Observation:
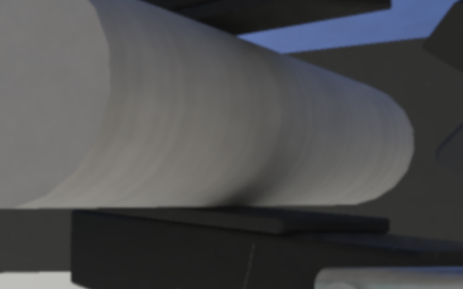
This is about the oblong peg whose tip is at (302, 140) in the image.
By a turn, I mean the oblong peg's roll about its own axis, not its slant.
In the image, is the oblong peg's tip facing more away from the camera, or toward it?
away
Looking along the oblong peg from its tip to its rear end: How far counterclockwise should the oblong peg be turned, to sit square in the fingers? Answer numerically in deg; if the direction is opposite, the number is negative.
-5
